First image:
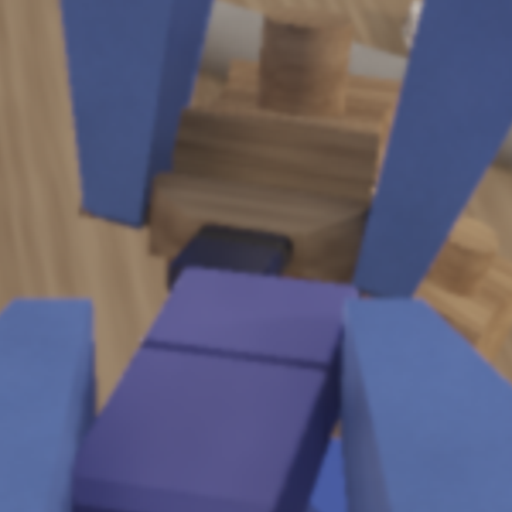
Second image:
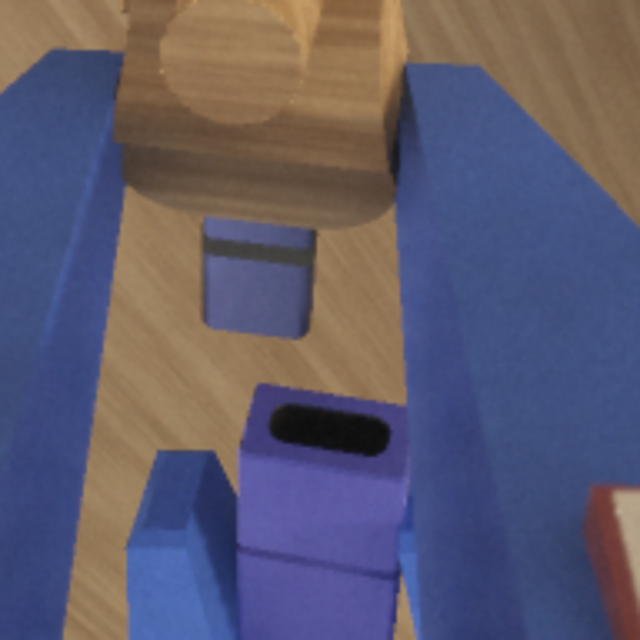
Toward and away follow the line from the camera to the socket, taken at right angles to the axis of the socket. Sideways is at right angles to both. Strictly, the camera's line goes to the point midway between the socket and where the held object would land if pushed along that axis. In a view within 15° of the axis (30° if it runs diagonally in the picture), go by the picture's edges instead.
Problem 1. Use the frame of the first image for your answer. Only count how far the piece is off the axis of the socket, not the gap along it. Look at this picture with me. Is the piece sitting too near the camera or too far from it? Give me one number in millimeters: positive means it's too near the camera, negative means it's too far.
-6.1 mm

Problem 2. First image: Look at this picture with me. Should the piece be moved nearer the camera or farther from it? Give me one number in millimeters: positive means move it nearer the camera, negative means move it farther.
+6.1 mm

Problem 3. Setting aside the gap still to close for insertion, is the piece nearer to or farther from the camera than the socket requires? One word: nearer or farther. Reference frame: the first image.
farther

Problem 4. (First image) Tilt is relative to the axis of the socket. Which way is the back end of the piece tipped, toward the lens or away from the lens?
Away from the lens

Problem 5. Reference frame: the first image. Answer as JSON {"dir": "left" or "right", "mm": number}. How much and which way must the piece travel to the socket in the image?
{"dir": "right", "mm": 6.8}

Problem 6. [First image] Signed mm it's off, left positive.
6.8 mm
